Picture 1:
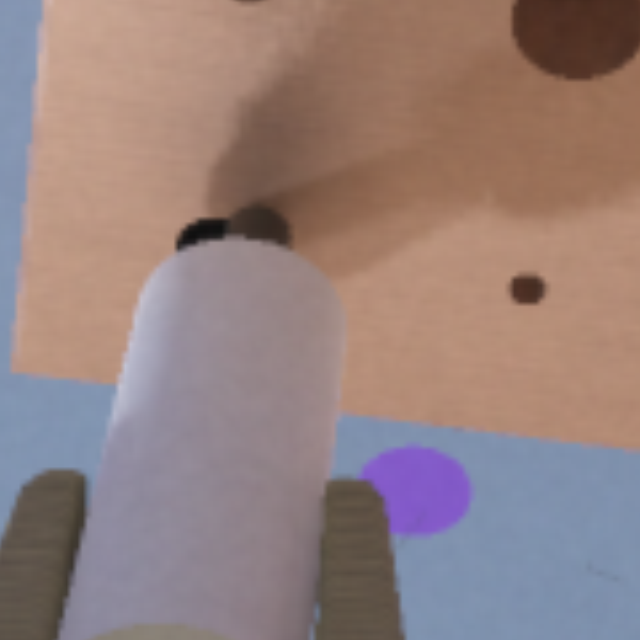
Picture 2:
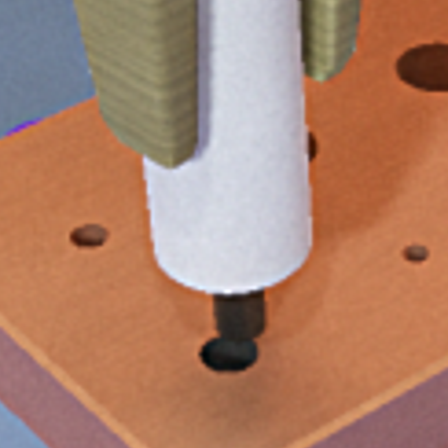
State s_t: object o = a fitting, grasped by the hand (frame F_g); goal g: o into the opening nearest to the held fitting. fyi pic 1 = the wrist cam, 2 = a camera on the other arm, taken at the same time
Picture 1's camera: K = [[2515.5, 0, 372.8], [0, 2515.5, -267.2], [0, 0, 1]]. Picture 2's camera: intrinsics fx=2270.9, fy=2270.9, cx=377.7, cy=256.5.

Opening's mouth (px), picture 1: [213, 249]
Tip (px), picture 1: [258, 232]
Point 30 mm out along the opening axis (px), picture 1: [159, 621]
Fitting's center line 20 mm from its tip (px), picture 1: [217, 462]
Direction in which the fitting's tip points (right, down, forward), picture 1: [0.07, -0.42, 0.90]
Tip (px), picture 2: [241, 325]
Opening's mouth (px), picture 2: [229, 353]
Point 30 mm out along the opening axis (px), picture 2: [209, 26]
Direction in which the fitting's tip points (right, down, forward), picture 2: [0.03, 0.76, 0.65]
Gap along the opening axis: 0 mm
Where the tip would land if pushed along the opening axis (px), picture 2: [241, 327]
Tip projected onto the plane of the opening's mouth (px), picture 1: [258, 230]
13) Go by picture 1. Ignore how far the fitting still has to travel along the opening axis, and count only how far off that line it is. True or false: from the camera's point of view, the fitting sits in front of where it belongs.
True
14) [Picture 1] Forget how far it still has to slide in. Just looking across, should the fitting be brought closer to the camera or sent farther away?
farther away
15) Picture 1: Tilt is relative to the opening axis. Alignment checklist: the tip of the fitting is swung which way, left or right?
right
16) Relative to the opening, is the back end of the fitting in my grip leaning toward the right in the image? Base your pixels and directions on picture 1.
No
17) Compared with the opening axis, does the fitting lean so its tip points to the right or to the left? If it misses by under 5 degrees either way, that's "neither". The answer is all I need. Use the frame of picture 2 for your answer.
neither
